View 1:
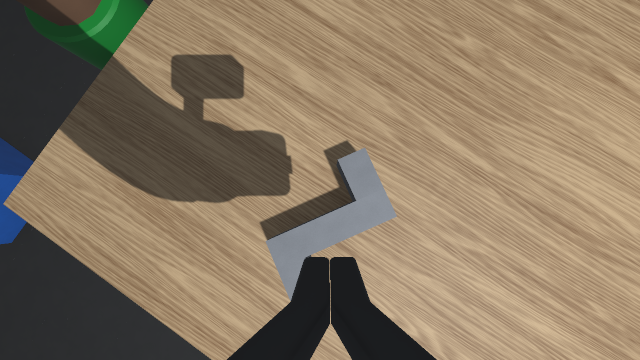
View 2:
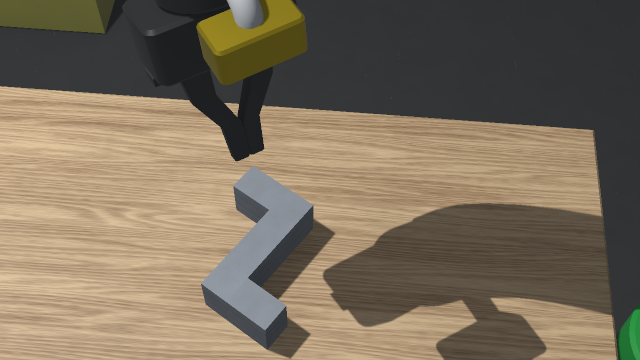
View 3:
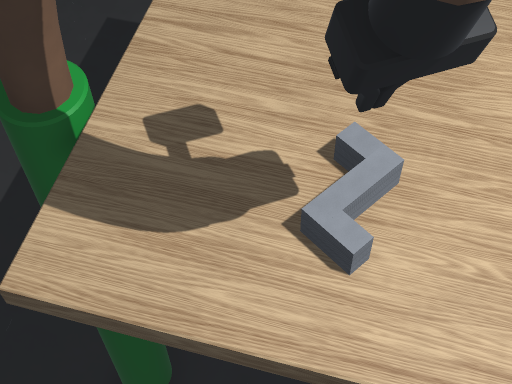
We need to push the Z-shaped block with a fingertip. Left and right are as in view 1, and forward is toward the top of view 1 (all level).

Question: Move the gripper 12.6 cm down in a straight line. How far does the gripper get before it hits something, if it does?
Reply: About 10.6 cm
